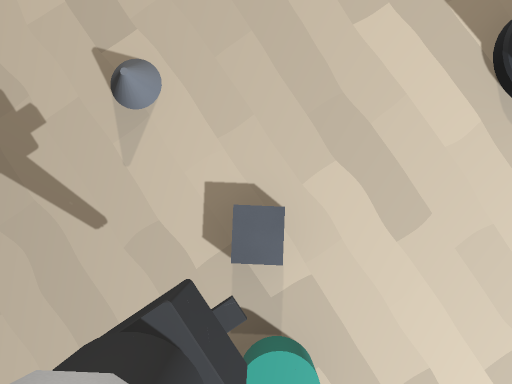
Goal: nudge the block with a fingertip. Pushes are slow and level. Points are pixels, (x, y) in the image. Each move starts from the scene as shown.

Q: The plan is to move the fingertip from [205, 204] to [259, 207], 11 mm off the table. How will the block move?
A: It slides, and turns clockwise by about 35° (seen from above).

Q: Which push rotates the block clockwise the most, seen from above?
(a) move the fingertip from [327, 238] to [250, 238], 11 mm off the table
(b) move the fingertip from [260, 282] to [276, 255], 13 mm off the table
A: (a)
